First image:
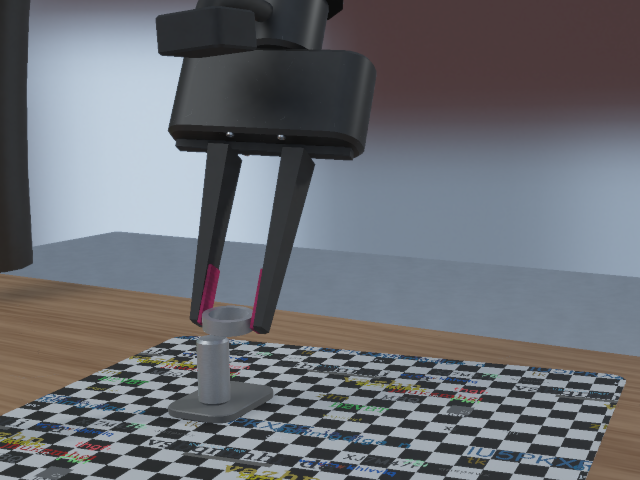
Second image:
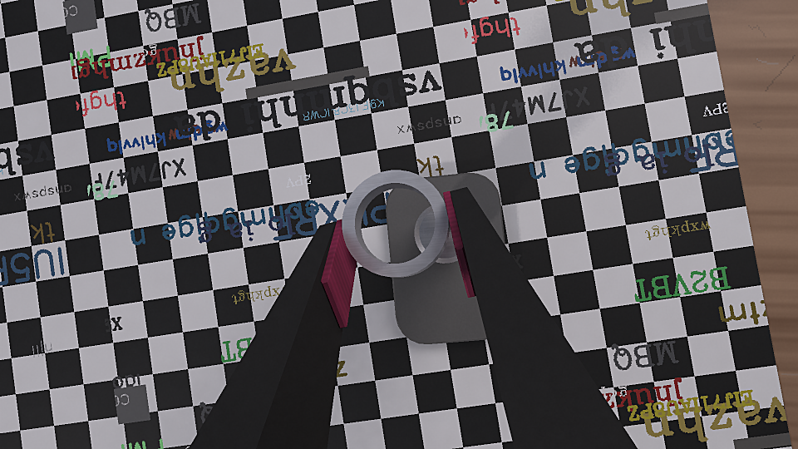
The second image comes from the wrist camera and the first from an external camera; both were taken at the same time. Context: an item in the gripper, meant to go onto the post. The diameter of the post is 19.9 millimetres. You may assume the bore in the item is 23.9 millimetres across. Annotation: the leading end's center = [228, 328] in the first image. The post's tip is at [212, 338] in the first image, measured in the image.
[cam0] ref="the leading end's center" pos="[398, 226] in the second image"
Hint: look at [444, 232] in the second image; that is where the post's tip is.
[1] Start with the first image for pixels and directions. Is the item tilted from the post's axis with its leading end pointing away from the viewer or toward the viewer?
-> away
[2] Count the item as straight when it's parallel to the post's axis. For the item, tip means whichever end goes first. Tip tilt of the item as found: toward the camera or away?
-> As found, the tip is tilted 6° away from the camera.
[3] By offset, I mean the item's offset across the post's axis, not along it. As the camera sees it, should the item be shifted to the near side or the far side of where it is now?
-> the far side
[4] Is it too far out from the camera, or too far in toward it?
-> Too far in toward the camera, 10.3 mm.
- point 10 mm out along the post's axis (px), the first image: [211, 322]
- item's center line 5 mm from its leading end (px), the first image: [228, 320]
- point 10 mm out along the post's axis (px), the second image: [445, 232]
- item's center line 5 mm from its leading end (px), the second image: [396, 224]
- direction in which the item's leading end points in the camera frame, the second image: [0.14, 0.11, 0.98]
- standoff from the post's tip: 0.82 cm
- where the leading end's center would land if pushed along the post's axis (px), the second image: [400, 226]
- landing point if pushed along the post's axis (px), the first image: [229, 341]
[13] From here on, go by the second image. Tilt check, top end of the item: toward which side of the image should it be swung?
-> Right
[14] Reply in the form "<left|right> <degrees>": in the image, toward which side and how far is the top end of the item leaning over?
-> left 4
